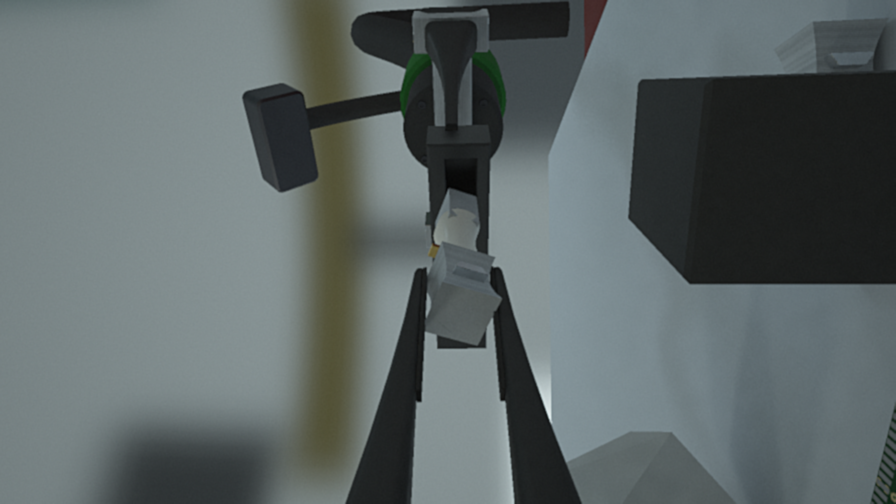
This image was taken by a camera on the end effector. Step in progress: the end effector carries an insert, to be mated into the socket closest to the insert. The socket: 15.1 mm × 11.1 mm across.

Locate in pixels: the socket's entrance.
[461, 179]

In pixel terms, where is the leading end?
[455, 208]

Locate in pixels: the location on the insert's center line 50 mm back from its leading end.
[460, 305]

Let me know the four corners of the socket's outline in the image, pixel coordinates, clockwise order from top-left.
[444, 159], [477, 158], [477, 197], [445, 198]

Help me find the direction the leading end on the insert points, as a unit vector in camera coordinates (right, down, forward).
[-0.01, -0.55, 0.84]

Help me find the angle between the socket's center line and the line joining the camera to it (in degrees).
27°

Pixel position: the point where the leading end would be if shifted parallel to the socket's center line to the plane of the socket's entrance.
[455, 185]

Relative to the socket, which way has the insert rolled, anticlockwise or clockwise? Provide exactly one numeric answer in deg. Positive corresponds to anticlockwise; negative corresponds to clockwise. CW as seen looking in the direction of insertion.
-21

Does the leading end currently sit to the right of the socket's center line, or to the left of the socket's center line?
Left

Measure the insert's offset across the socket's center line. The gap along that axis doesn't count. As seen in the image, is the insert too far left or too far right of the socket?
Too far left

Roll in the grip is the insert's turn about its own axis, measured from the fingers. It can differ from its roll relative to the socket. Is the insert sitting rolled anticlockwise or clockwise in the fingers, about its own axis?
Clockwise

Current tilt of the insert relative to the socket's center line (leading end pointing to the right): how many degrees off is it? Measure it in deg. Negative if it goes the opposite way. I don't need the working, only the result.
-1

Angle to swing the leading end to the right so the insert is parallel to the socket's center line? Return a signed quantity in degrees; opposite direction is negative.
1

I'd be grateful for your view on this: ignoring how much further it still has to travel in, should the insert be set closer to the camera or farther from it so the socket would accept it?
closer

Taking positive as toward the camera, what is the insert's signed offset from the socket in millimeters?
-2 mm

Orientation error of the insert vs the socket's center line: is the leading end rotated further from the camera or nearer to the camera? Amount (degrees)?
Further, 2°

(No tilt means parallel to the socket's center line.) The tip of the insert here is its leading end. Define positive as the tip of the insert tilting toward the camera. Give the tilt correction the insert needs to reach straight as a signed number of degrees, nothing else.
2
